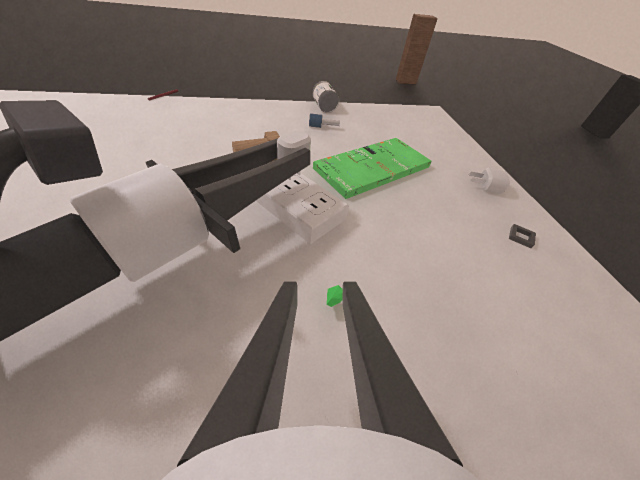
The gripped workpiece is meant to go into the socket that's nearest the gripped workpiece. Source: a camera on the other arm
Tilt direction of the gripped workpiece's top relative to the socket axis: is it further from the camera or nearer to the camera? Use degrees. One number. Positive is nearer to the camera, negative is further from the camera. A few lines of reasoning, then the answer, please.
Bottom at (293, 176)
30 mm back along its center line: (294, 148)
If it were straight, that would be at (294, 148)
The difference has a component of 0.0 px further from the camera
At about 0.57 px/mm, that's 0.0 / 0.57 = 0.0 mm
Its top leans asin(0.0 / 30) = 0° that way
Final answer: 0
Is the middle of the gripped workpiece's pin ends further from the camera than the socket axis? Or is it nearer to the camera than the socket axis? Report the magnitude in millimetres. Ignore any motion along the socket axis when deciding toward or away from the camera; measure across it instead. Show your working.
Bottom at (293, 176), socket at (292, 184)
Gap along the axis ≈ 10.7 mm
Pushed straight in, it lands at (292, 185)
Its miss has a component of 0.5 px nearer to the camera
Scale that way ≈ 0.6 px/mm
Offset = 0.5 / 0.6 = 0.8 mm
Final answer: Nearer, 0.8 mm
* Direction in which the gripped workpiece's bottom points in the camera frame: [-0.10, 0.67, 0.73]
